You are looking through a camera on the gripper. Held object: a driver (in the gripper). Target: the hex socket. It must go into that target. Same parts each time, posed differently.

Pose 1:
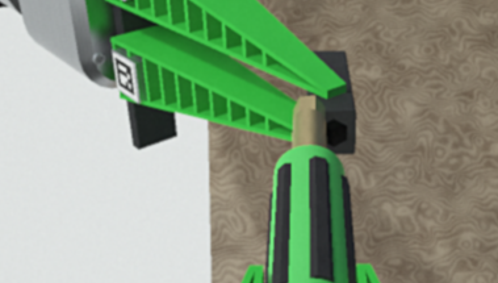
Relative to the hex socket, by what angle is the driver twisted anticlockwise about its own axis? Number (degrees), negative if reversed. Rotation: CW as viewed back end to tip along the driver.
-23
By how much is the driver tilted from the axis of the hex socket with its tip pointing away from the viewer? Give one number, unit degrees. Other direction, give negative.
1
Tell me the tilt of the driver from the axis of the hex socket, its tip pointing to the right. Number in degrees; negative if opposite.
2
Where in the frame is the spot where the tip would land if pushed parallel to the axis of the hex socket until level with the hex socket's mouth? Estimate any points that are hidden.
[308, 104]
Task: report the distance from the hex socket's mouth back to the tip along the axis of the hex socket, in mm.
2

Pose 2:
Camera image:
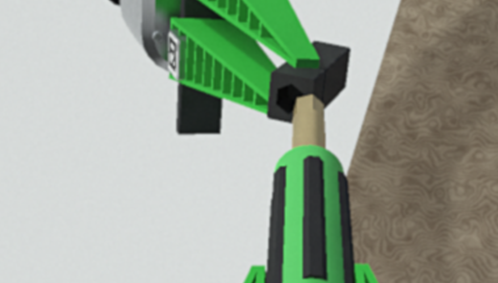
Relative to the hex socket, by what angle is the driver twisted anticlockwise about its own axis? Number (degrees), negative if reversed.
-9
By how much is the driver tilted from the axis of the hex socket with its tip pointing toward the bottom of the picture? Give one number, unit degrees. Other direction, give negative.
-10
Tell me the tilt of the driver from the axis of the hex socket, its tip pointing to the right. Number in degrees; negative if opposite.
-16
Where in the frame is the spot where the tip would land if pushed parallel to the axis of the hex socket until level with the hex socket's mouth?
[313, 103]
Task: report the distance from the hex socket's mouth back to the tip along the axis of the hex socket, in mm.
5

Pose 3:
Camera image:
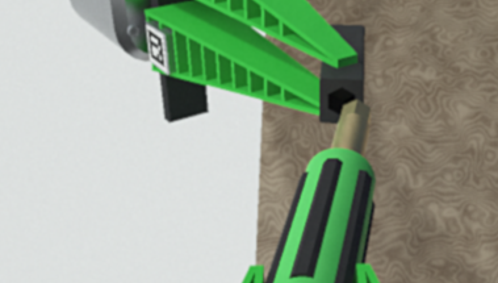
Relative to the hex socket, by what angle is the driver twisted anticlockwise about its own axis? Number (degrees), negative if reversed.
0
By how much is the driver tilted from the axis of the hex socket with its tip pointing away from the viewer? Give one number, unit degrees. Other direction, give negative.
0
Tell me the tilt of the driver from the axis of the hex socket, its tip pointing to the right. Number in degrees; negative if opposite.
6
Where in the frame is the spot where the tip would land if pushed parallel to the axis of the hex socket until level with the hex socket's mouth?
[357, 97]
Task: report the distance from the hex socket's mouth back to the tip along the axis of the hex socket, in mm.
11

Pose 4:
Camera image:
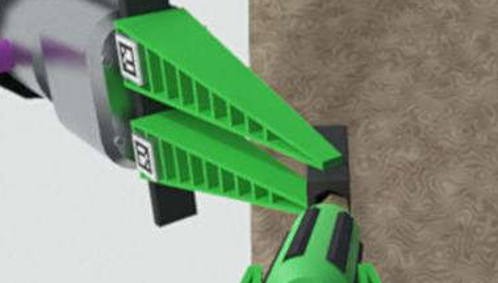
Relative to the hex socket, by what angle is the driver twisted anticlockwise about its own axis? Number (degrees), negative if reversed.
12
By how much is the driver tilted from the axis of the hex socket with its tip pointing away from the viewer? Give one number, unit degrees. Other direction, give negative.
16
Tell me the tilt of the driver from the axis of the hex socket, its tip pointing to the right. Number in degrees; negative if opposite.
4
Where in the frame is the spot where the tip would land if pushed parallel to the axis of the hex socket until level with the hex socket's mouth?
[334, 205]
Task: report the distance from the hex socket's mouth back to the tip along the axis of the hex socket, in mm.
2
